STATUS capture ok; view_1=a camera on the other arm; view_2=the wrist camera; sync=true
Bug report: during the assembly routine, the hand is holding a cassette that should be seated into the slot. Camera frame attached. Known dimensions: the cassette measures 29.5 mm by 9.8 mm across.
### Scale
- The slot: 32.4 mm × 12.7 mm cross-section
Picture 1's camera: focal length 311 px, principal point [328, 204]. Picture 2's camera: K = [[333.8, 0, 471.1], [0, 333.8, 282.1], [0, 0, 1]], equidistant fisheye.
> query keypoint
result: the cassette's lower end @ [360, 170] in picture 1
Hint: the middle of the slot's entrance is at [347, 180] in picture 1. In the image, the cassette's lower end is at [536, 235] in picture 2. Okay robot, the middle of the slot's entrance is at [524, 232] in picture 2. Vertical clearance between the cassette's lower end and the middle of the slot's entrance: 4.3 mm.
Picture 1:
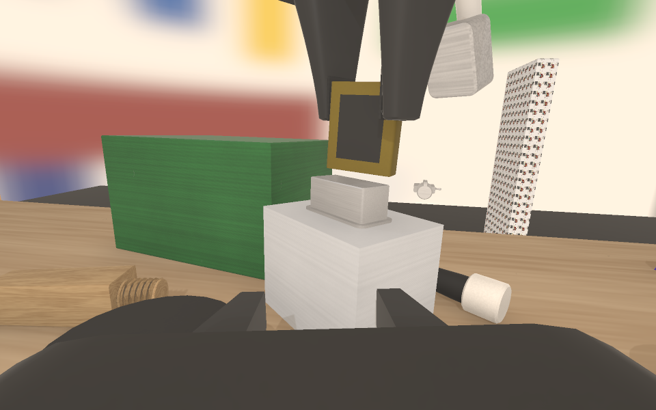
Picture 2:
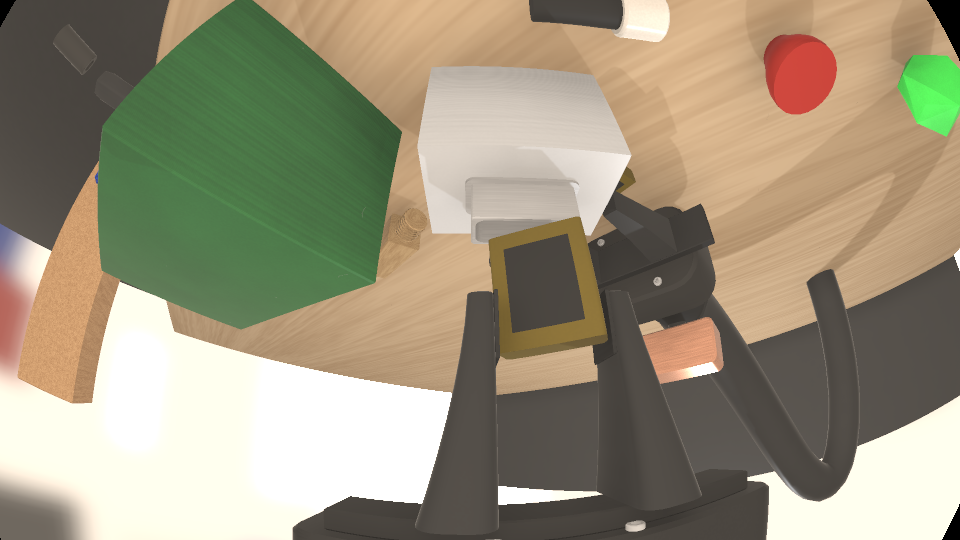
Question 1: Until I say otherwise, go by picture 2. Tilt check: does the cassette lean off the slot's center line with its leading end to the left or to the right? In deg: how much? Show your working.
Leading end at [536, 235]
30 mm back along its center line: [551, 327]
If it were straight, that would be at [545, 328]
The difference has a component of 5.6 px to the right
At about 3.62 px/mm, that's 5.6 / 3.62 = 1.5 mm
Its rear end leans asin(1.5 / 30) = 3° that way, so its leading end points to the left
Answer: 3° left
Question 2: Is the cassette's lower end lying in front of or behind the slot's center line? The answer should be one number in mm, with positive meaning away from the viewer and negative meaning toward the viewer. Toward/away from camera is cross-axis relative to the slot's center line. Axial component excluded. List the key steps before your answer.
Picture 2: leading end at [536, 235], slot at [524, 232]
Picture 1: leading end at [360, 170], slot at [347, 180]
Let g be the gap along the axis, d the offset away from picture 2's camera, and s the offset to the right in picture 2
s ≈ 3.6 mm
In picture 2 it looks 1.3 mm out along the axis: 0.83 g + 0.55 d - 0.01 s = 1.3
In picture 1 it looks 4.4 mm out along the axis: 0.99 g - 0.12 d - 0.09 s = 4.4
Solving: g = 4.3 mm, d = -4.0 mm
Answer: -4.0
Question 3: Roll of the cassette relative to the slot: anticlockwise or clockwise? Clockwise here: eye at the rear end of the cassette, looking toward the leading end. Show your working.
Across its leading end, its midline runs from [492, 246] to [582, 224]
Matched to the slot, that would run from [489, 237] to [580, 234]
So it's rolled about 24° anticlockwise
Answer: Anticlockwise
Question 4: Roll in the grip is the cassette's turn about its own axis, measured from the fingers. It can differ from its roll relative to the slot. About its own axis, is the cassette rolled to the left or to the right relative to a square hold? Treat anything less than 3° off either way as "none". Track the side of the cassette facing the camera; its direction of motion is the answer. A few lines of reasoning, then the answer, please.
Across its leading end, its midline runs from [492, 246] to [582, 224]
Square in the fingers, that would run from [489, 237] to [580, 234]
So it's rolled about 24° to the left
Answer: Left
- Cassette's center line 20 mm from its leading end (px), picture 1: [364, 123]
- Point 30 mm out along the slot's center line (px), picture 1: [350, 109]
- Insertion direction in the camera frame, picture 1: [-0.03, 0.97, 0.23]
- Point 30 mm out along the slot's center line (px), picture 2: [532, 319]
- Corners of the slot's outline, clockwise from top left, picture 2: [475, 220], [576, 222], [567, 243], [475, 242]
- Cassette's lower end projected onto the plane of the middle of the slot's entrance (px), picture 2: [535, 224]
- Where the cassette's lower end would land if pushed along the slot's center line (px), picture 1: [359, 180]
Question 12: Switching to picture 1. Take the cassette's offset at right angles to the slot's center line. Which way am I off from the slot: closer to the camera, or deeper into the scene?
Deeper into the scene.
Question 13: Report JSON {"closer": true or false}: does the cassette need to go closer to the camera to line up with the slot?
{"closer": true}
